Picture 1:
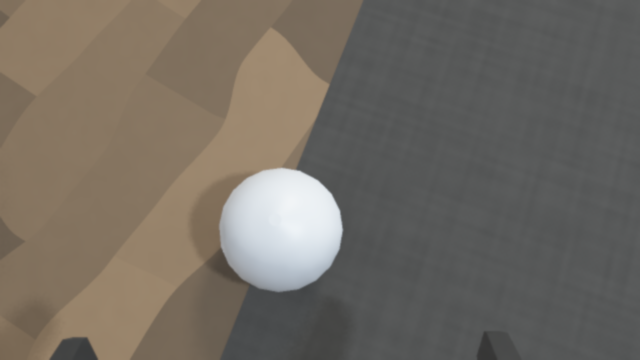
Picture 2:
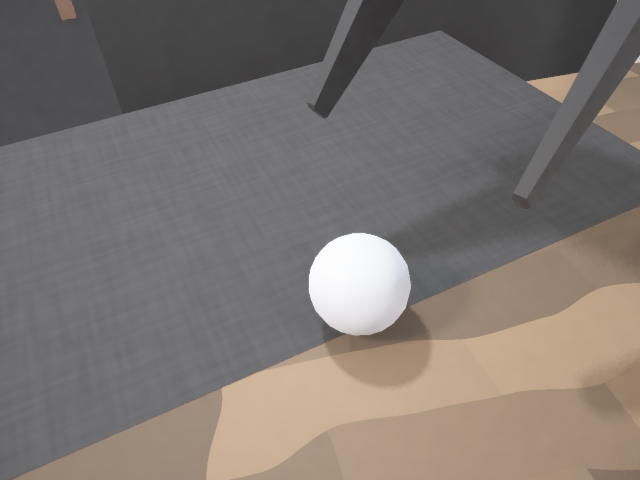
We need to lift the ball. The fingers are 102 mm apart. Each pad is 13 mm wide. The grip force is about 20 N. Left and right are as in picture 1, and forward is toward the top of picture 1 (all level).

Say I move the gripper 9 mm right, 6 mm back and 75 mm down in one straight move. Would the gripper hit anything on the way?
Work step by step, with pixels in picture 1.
Path of the gripper's tip: (286, 346) to (322, 343)
Height above the table: 72 mm to -3 mm
After 70 mm, a finger hits the table at (459, 355).
Answer: Yes.

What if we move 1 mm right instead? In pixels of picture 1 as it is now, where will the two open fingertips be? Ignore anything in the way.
(97, 349) and (484, 343)

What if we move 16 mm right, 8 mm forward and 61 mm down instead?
(210, 311) and (470, 307)

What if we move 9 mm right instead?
(126, 349) and (513, 343)
